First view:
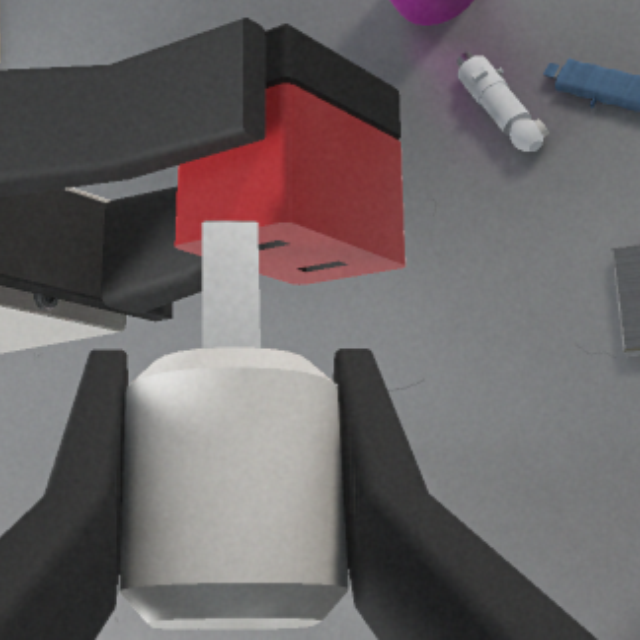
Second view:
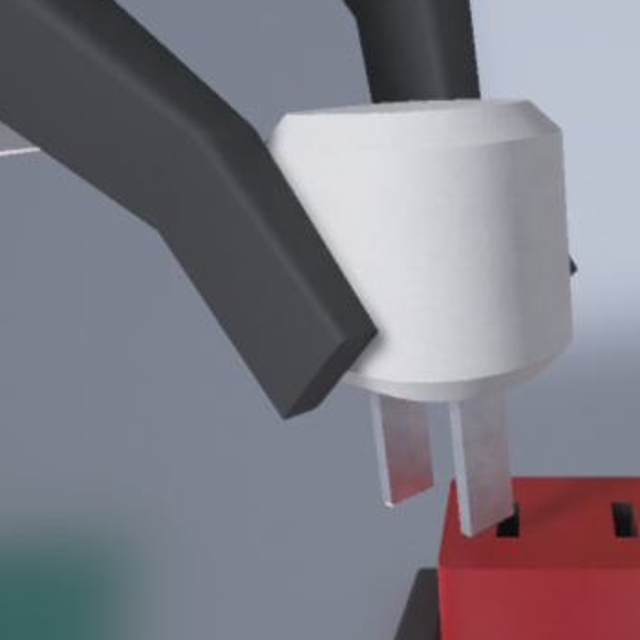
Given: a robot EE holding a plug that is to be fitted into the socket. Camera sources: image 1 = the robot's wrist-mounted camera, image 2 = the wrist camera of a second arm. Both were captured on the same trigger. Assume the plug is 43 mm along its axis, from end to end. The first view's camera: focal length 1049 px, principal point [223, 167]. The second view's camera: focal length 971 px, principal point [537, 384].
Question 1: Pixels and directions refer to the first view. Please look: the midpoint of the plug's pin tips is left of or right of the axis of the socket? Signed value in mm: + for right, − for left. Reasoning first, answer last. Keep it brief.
Tip at [228, 242], socket at [293, 257]
Gap along the axis ≈ 1.0 mm
Pushed straight in, it lands at [229, 234]
Its miss has a component of 64.3 px left
Scale that way ≈ 7.93 px/mm
Offset = 64.3 / 7.93 = 8.1 mm
Final answer: -8.1
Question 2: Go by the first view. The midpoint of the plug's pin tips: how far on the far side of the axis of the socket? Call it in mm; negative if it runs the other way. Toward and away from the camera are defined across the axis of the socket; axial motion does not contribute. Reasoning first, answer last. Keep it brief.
The first view: tip at [228, 242], socket at [293, 257]
The second view: tip at [447, 510], socket at [566, 519]
Let g be the gap along the axis, d the offset away from the first view's camera, and s the offset to the right in the first view
s ≈ -8.1 mm
In the first view it looks -1.7 mm out along the axis: 0.97 g + 0.26 d + 0.01 s = -1.7
In the second view it looks -13.0 mm across the axis (right is positive): 0.8 d + 0.61 s = -13.0
Solving: g = 1.0 mm, d = -10.1 mm
Final answer: -10.1
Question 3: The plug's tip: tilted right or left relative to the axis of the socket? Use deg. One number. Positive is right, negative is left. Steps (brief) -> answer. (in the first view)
Tip at [228, 242]
30 mm back along its center line: [231, 498]
If it were straight, that would be at [223, 500]
The difference has a component of 9.6 px right
At about 9.06 px/mm, that's 9.6 / 9.06 = 1.1 mm
Its back end leans asin(1.1 / 30) = 2° that way, so its tip points left
Final answer: -2
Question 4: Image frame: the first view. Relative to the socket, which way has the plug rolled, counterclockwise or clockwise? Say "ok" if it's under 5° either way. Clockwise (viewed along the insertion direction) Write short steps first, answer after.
Across its tip, its midline runs from [202, 242] to [254, 242]
Matched to the socket, that would run from [209, 248] to [248, 235]
So it's rolled about 42° clockwise
Final answer: clockwise
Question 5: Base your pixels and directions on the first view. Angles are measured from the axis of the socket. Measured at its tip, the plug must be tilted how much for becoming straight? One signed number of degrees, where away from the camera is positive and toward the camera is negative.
-6°
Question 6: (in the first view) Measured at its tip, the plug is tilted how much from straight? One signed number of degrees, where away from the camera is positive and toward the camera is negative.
+6°
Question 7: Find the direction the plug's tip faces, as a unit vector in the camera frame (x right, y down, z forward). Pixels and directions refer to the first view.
[-0.01, -0.90, 0.44]
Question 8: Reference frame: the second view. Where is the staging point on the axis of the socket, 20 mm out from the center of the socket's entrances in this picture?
[568, 350]
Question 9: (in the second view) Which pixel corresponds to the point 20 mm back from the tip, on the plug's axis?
[429, 335]
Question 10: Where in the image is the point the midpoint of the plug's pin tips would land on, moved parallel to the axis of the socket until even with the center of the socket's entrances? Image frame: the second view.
[447, 518]
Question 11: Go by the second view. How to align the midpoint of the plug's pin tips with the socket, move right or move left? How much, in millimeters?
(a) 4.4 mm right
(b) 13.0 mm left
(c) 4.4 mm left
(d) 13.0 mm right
d
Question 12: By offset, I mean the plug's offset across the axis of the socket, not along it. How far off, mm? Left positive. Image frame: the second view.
13.0 mm
